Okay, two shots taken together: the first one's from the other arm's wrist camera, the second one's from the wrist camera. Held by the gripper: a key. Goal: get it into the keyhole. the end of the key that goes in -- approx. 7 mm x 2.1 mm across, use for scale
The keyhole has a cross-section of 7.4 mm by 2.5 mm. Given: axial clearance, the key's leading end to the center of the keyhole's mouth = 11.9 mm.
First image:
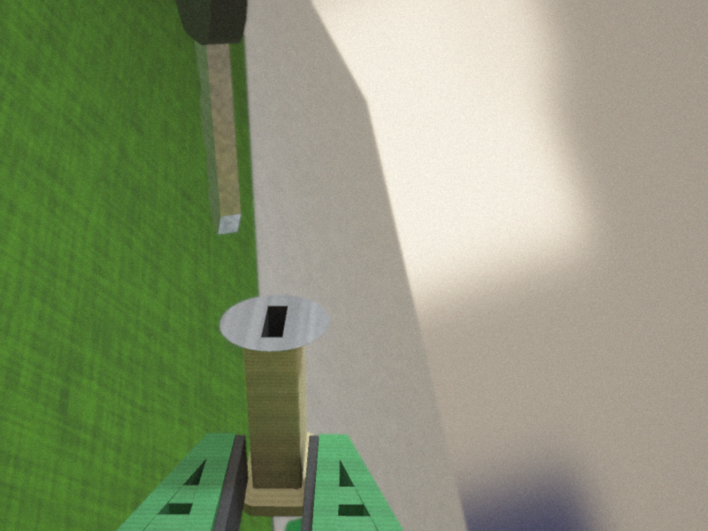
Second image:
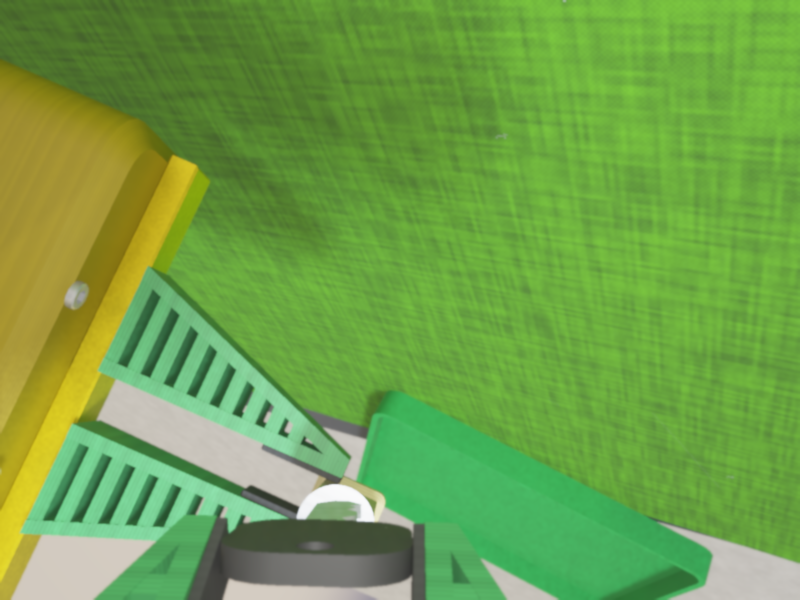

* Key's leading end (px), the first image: (225, 229)
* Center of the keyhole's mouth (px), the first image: (275, 321)
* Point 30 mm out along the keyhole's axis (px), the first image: (263, 62)
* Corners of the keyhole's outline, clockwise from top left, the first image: (267, 305), (288, 306), (282, 338), (260, 337)
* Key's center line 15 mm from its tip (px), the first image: (214, 93)
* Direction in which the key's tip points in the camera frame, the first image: [-0.01, 0.89, 0.45]
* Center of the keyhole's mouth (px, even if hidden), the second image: (335, 524)
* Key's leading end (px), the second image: (341, 507)
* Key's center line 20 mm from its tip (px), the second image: (329, 531)
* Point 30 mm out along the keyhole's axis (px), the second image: (314, 566)
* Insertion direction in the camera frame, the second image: [0.00, 0.10, 0.99]
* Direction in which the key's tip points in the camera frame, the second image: [0.00, 0.11, 0.99]
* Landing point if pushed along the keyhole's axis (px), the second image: (347, 496)
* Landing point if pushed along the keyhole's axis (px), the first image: (232, 320)
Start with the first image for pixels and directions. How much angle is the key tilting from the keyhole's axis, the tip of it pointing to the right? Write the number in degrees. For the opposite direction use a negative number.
0.3
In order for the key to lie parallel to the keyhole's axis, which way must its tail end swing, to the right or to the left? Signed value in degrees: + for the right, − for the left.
0.3
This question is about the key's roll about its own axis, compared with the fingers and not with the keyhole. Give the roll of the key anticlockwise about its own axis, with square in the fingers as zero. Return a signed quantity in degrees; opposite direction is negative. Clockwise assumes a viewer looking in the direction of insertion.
0.0
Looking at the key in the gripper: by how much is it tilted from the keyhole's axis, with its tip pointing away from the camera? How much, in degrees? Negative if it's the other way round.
-0.1
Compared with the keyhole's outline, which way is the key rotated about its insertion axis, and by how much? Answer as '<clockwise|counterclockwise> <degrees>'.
counterclockwise 22.1
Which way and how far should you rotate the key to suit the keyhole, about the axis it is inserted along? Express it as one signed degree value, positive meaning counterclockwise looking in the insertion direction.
-22.1°
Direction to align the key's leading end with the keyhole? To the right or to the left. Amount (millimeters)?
5.0 mm right
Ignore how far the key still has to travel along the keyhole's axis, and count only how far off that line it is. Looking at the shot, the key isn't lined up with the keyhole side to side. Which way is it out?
Left
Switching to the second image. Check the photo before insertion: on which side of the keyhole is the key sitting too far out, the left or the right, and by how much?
The right, 2.0 mm
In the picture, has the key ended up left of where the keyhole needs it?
No
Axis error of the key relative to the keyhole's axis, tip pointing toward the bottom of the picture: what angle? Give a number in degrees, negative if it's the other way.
0.2
